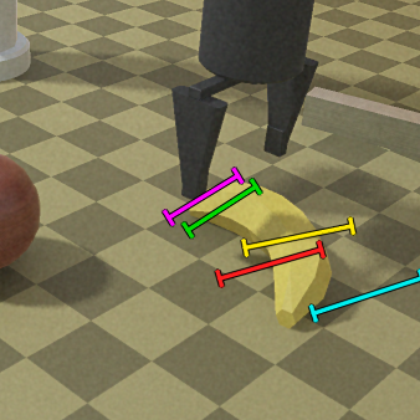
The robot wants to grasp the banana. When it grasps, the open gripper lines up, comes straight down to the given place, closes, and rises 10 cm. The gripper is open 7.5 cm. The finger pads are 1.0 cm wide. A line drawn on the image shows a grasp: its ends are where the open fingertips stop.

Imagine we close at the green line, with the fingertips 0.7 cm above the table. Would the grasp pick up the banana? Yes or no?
Yes
